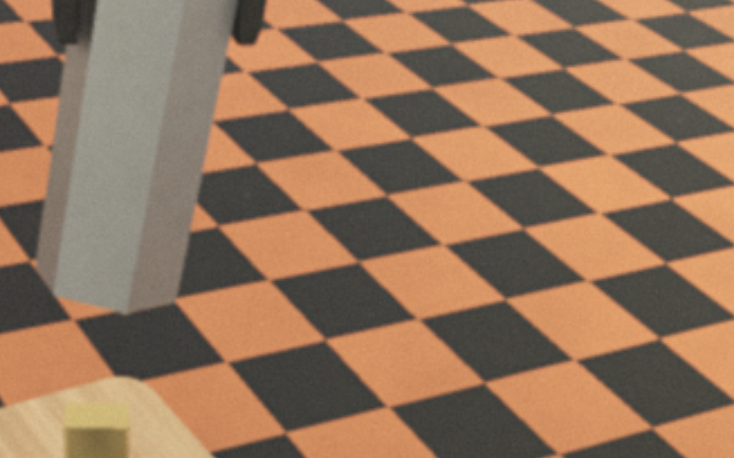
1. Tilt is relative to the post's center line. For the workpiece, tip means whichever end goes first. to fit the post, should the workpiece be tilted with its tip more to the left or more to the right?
right
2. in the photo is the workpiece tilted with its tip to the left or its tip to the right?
left
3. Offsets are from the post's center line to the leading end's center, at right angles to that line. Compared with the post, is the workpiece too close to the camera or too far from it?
Too far
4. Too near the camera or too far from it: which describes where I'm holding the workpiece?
Too far from it.
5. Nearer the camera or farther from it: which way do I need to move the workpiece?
Nearer the camera.
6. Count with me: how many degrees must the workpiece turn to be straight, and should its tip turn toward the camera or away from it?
3 degrees, toward the camera.
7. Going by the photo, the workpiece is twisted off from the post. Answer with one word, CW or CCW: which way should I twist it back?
CW
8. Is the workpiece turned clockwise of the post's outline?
No.
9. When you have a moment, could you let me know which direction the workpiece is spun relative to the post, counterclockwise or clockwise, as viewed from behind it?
Counterclockwise
